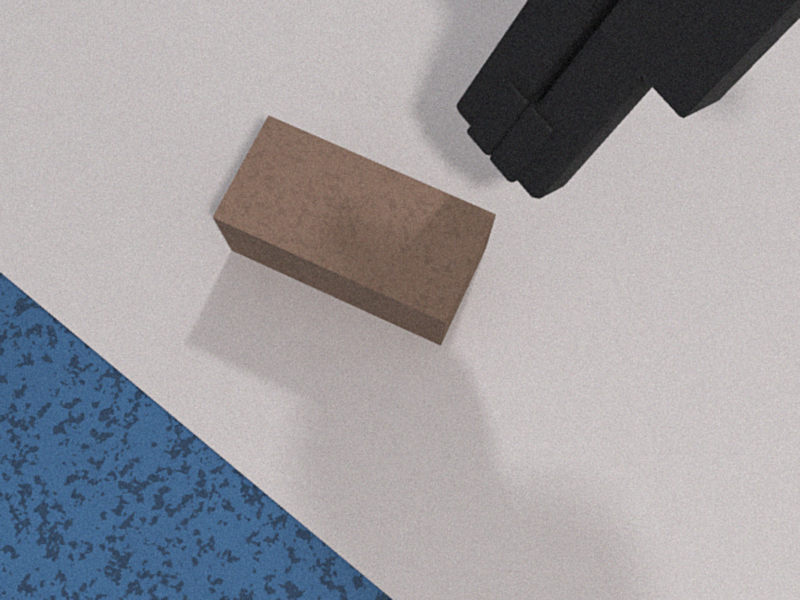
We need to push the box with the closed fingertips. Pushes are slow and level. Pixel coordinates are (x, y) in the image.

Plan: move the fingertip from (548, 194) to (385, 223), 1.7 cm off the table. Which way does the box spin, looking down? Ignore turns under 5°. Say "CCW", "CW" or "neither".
CW
